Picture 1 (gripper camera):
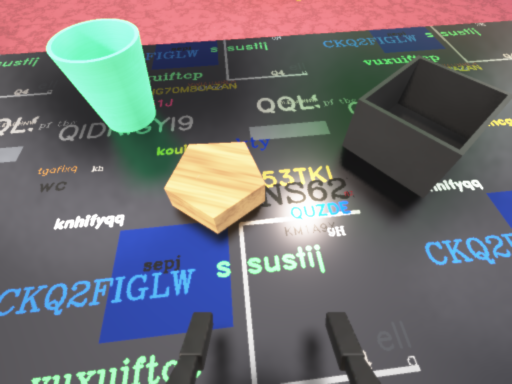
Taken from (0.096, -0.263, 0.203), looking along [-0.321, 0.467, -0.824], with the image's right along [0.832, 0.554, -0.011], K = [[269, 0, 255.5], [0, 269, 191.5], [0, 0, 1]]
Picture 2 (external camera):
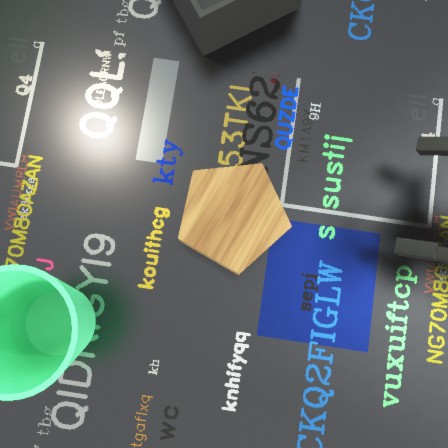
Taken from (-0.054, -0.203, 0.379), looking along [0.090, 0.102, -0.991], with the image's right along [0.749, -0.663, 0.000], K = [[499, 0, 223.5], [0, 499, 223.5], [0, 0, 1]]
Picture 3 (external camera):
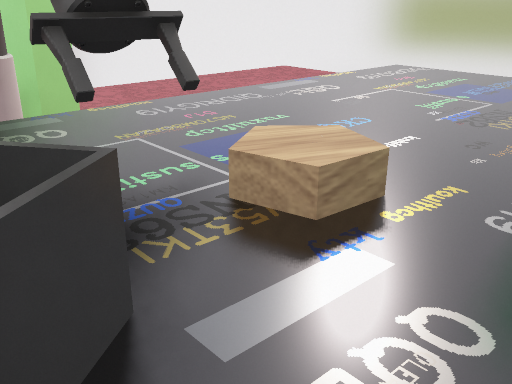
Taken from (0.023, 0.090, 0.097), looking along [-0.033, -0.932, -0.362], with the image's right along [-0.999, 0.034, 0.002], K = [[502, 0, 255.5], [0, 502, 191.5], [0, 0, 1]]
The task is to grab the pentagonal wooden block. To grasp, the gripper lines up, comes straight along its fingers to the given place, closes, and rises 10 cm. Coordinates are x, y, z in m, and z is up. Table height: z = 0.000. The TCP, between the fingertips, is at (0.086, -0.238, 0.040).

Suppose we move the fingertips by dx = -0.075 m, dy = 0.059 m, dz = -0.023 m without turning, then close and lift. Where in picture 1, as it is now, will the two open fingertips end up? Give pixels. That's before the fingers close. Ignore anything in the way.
(191, 202) and (267, 202)

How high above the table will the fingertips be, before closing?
0.018 m

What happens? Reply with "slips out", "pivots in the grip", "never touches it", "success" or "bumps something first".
bumps something first

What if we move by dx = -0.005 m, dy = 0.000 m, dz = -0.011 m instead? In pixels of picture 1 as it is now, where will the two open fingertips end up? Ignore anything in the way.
(209, 317) and (314, 317)

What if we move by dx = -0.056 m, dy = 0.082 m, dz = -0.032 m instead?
(227, 200) and (299, 199)

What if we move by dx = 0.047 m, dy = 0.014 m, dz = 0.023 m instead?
(307, 344) and (445, 345)

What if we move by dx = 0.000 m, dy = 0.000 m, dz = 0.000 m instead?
(213, 319) and (325, 319)

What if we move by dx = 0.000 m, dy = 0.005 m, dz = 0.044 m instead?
(206, 289) and (351, 289)

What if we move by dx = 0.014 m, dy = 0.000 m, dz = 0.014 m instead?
(230, 330) and (356, 330)
